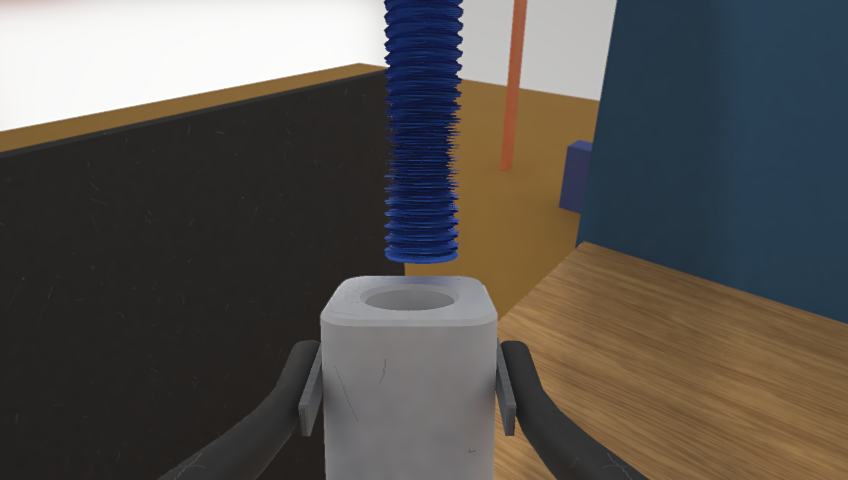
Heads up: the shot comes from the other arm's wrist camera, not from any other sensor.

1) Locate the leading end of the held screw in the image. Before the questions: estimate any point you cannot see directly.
(421, 256)
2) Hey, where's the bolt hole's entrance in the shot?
(409, 295)
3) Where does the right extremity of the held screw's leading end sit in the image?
(455, 257)
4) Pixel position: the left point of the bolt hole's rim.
(365, 296)
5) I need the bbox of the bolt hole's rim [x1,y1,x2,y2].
[365, 285, 454, 308]
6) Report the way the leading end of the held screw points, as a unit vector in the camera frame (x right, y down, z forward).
[-0.01, 0.99, 0.16]
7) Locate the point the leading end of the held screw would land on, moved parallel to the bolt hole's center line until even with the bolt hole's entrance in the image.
(421, 279)
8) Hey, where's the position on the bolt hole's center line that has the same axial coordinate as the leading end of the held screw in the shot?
(409, 270)
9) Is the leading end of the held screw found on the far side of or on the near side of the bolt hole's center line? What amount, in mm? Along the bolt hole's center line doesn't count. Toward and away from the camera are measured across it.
Far side, 16.3 mm
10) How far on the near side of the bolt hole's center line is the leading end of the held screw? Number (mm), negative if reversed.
-16.3
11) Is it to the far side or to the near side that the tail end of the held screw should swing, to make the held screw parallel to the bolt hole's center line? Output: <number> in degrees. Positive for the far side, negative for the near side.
0
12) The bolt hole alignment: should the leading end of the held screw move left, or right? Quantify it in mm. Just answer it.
Left, 2.9 mm
